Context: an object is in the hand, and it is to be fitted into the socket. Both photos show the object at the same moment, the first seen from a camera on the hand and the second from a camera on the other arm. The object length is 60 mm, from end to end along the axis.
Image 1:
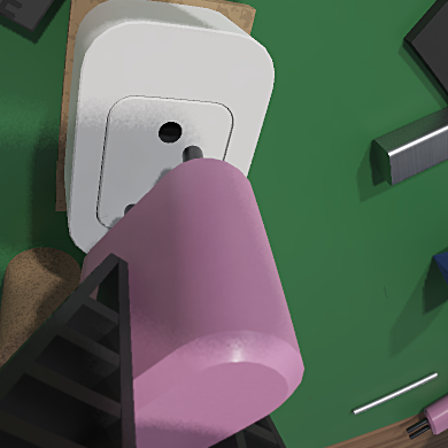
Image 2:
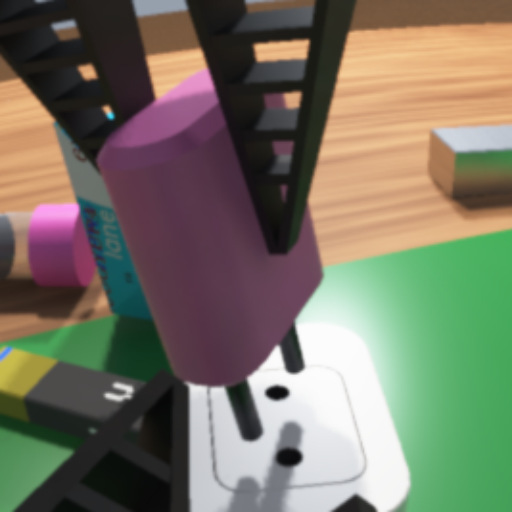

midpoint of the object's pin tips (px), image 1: [162, 183]
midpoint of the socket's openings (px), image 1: [163, 169]
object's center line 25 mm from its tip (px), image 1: [164, 255]
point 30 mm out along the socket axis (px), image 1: [196, 256]
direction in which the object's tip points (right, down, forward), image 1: [-0.01, -0.63, 0.78]
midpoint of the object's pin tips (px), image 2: [275, 401]
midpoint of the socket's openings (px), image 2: [283, 423]
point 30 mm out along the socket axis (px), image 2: [280, 291]
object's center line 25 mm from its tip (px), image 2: [244, 291]
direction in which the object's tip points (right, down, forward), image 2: [0.22, 0.76, 0.62]
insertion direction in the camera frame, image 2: [0.03, 0.78, 0.63]
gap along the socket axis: 6 mm
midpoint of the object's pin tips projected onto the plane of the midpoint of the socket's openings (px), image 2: [275, 423]
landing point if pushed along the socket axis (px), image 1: [157, 169]

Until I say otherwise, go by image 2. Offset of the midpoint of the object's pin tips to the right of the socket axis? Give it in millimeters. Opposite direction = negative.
-1

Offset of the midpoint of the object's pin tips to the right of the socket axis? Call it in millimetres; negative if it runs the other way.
-1

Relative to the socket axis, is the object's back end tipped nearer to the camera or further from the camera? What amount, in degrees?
0°

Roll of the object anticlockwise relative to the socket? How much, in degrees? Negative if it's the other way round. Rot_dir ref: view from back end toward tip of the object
-32

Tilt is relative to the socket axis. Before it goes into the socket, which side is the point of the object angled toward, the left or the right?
It's angled toward the right.

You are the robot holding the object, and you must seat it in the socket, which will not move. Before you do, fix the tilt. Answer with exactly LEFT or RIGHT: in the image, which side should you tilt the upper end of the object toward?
RIGHT

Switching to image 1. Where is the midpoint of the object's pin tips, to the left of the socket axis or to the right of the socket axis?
left

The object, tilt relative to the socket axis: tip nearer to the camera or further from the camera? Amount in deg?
6° further

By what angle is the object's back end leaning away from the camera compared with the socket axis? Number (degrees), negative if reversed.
-6
